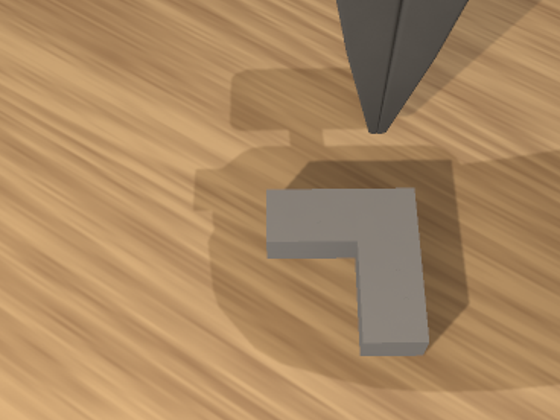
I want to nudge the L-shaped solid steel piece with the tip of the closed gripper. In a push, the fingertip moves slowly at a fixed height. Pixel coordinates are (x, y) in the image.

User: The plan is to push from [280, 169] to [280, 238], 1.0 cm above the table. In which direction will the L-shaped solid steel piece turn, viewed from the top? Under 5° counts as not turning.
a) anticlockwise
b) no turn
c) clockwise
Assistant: a

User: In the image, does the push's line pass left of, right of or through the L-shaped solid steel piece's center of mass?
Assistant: Left of it

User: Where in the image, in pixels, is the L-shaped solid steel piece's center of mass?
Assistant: [360, 253]

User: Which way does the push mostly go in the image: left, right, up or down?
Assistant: down
